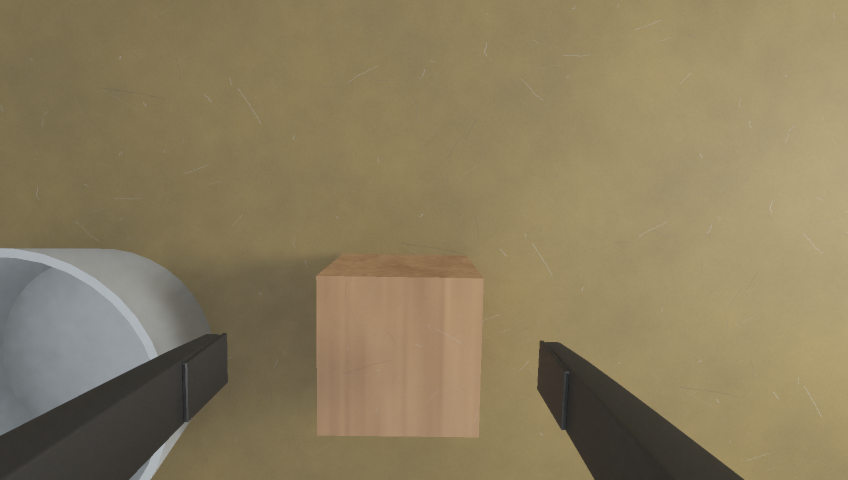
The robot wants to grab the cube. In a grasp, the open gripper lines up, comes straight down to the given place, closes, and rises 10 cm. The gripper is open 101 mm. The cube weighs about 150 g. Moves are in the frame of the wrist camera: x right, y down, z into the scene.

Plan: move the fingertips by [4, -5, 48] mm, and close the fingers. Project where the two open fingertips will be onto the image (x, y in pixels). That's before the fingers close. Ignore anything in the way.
[283, 318] and [520, 323]

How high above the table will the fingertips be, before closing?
41 mm

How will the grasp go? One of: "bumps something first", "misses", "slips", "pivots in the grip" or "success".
success

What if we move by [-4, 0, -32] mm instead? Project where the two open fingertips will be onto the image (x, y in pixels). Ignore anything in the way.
[160, 389] and [553, 397]

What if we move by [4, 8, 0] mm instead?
[241, 383] and [551, 389]

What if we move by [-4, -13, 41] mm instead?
[258, 300] and [503, 306]

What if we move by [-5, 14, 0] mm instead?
[212, 402] and [522, 408]

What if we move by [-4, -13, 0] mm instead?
[214, 317] and [524, 325]

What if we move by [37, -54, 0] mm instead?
[343, 191] and [652, 200]

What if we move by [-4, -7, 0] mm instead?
[215, 337] and [525, 344]

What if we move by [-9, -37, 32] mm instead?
[239, 242] and [496, 249]
